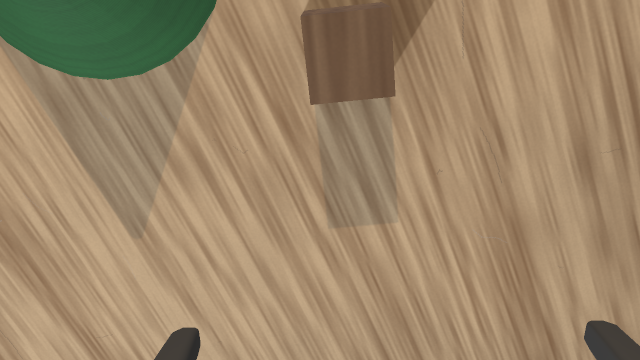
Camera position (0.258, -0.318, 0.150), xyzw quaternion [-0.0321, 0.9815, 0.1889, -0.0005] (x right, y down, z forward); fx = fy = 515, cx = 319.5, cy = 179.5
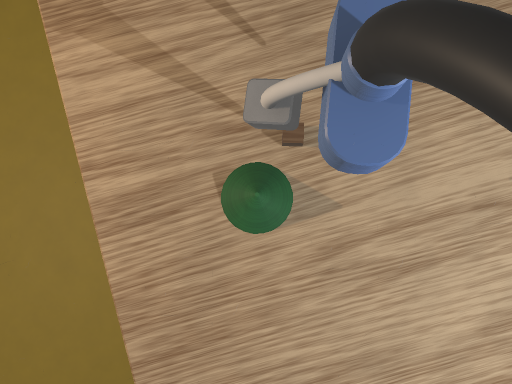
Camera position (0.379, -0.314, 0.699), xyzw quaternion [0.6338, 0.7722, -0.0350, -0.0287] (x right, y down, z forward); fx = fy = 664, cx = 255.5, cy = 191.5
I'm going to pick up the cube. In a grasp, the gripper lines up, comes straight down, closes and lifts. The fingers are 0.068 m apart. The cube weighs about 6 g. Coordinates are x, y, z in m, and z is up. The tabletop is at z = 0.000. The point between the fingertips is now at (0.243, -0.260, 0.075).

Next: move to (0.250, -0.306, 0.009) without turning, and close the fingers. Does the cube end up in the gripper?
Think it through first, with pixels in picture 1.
Open fingertips: (226, 31) and (485, 24)
Their height above the table: 0.009 m
Way in: clear.
The fingers overlap it by 0.013 m from their tips.
Width at the pads: 0.020 m
Once gripped, the pads press on it head-on.
Weight: about 6 g
Center of mass: (347, 51), 0.006 m horizontally from the middle of where it's gripped
The pads can hold that.
Answer: Yes

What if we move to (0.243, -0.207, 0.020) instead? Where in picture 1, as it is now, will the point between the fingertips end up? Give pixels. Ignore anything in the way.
(351, 358)

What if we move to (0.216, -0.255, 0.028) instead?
(467, 240)

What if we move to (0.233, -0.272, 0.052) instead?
(430, 220)
